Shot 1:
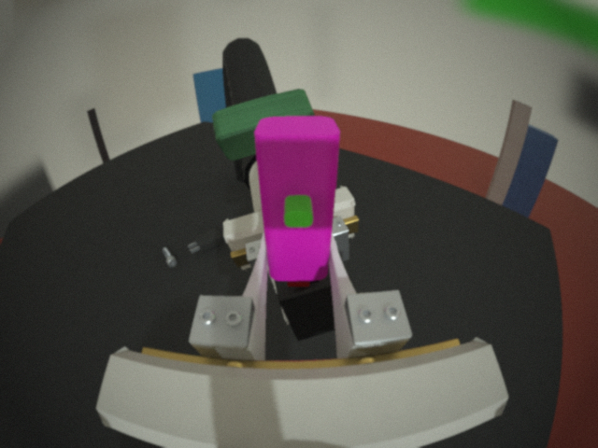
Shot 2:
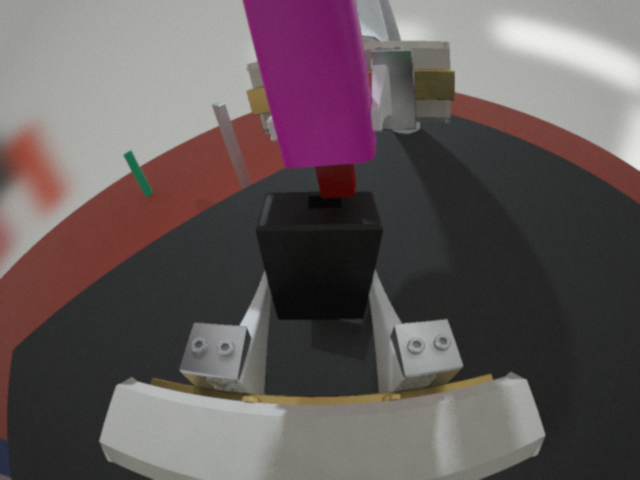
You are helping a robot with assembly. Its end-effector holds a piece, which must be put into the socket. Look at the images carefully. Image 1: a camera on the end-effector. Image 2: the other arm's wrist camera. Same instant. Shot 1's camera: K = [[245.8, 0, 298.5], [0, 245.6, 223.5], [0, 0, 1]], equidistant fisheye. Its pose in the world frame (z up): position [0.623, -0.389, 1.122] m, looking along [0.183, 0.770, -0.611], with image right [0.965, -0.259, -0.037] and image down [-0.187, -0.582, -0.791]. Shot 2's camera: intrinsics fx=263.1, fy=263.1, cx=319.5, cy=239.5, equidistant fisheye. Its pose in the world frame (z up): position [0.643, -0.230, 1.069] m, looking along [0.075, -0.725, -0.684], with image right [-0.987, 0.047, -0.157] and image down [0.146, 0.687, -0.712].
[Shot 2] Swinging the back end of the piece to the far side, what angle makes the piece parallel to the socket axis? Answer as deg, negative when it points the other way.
-1

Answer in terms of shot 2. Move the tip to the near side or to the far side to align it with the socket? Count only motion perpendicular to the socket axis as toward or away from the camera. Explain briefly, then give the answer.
Shot 2: tip at x=339, y=191, socket at x=325, y=201
Shot 1: tip at x=298, y=281, socket at x=307, y=279
Let g be the gap along the axis, d the offset away from shot 2's camera, and s the offset to the right in shot 2
s ≈ 4.9 mm
In shot 2 it looks 3.5 mm out along the axis: 0.82 g + 0.57 d - 0.02 s = 3.5
In shot 1 it looks 0.3 mm out along the axis: 0.61 g - 0.79 d + 0.01 s = 0.3
Solving: g = 3.0 mm, d = 2.0 mm
Answer: Near side

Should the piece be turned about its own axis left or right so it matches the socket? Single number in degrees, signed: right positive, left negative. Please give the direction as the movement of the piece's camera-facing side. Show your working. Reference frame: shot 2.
Across its tip, its midline runs from x=324, y=192 to x=354, y=191
Matched to the socket, that would run from x=323, y=194 to x=354, y=189
So it's rolled about 12° left
Answer: 12

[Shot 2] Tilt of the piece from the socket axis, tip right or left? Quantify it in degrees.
Right, 10 degrees

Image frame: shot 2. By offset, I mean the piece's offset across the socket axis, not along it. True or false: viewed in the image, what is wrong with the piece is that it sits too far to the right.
True
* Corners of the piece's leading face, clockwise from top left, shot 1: x=288, y=276, x=308, y=275, x=308, y=286, x=288, y=286
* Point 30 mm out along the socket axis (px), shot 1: x=297, y=241
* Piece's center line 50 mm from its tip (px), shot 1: x=297, y=205
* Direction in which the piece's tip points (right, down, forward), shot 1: [0.00, 0.77, 0.64]
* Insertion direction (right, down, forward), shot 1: [0.18, 0.75, 0.63]
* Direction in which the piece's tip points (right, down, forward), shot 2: [0.18, 0.74, 0.65]
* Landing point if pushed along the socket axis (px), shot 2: x=339, y=198
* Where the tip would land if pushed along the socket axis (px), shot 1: x=299, y=284
